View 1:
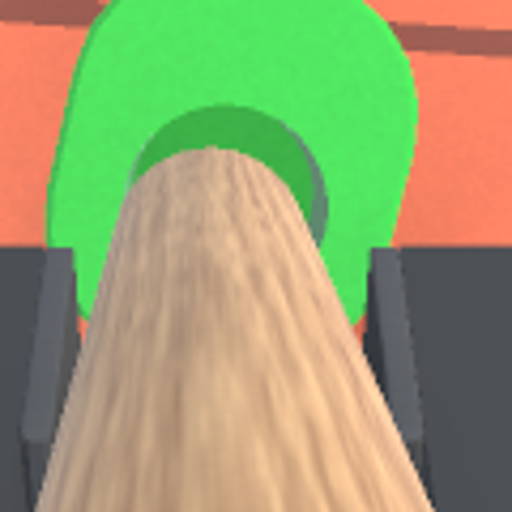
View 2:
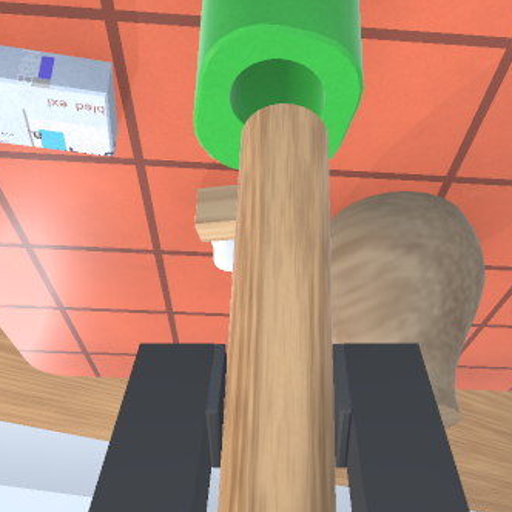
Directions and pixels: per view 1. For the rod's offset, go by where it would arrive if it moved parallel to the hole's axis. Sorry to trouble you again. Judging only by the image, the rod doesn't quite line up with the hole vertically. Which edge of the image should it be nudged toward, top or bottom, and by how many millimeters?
Top, 1.8 mm
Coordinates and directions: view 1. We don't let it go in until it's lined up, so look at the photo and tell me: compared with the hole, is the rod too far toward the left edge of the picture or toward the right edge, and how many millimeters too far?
Toward the left edge, 1.3 mm
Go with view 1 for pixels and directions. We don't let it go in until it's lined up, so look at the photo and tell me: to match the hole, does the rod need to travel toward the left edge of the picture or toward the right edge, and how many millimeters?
Toward the right edge, 1.3 mm
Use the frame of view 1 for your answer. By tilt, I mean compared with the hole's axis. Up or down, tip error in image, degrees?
Up 4.1°
